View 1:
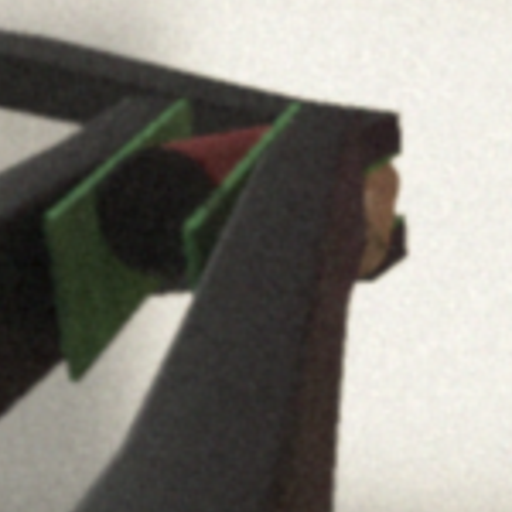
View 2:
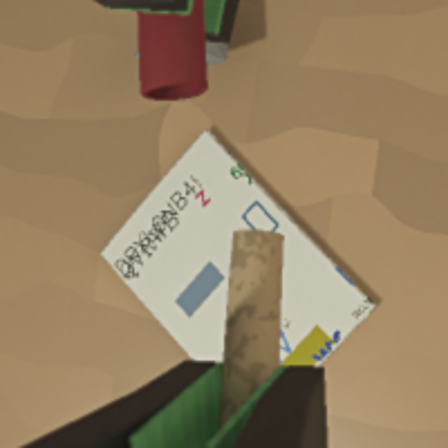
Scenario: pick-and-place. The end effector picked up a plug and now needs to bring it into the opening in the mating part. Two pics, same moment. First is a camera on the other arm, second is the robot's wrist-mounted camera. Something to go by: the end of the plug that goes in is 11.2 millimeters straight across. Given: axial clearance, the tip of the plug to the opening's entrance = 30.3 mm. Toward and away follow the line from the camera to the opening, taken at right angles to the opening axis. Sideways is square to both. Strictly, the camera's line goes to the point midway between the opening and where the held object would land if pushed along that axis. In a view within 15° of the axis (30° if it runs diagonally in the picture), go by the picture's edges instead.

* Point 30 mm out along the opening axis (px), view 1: (328, 159)
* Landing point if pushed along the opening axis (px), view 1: (308, 275)
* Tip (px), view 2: (258, 234)
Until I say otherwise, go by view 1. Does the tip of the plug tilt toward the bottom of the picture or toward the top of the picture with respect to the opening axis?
Down
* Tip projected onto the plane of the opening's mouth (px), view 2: (245, 85)
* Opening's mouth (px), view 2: (174, 92)
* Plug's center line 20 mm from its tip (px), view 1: (362, 215)
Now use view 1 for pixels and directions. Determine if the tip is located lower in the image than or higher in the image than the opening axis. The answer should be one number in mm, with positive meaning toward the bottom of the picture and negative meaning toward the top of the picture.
+15
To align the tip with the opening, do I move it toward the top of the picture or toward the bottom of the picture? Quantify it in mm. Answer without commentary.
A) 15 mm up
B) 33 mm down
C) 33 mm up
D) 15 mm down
A
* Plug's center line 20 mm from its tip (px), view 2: (252, 335)
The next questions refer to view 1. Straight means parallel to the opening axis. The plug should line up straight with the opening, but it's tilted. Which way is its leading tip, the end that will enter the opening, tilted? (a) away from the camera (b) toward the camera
b
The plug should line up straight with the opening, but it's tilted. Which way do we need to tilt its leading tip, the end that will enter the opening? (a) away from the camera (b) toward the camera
a
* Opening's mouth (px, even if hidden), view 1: (278, 175)
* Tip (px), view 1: (354, 246)
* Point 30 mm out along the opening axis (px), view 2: (185, 240)
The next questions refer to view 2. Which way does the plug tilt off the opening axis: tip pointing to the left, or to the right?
Right
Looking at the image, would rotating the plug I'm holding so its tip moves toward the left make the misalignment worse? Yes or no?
No
